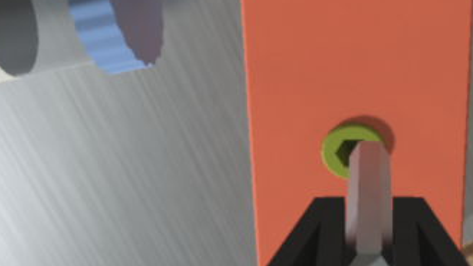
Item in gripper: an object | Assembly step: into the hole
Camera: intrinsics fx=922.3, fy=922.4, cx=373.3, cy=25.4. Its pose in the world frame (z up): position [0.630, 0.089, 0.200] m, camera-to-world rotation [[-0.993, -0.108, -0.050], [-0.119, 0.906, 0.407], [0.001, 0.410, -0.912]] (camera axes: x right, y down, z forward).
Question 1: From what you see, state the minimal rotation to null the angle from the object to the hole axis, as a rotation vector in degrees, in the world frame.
[-5, -1, 0]

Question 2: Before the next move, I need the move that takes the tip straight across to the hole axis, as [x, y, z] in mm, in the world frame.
[1.8, 13.4, 0.0]

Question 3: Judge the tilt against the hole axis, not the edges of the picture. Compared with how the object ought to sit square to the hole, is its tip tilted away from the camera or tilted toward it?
Away from the camera

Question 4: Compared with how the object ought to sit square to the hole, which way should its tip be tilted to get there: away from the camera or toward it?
Toward it

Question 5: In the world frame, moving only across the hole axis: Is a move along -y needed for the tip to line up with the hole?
no

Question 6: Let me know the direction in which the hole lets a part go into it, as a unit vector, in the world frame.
[0.00, 0.00, -1.00]

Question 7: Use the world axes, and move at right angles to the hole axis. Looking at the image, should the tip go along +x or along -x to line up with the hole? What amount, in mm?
+x, 2 mm

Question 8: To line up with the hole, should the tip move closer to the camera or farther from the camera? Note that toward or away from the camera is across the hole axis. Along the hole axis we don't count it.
farther

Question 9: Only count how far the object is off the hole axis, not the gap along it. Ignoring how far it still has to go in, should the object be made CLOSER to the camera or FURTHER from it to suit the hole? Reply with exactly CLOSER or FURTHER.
FURTHER
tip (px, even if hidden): (369, 155)
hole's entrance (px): (353, 153)
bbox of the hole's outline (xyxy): [335, 139, 371, 167]
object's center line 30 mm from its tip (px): (369, 248)
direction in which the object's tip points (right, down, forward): [0.00, -0.32, 0.95]
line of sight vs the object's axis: 27°
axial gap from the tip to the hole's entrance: 22 mm
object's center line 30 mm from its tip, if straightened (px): (369, 263)
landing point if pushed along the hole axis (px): (370, 97)
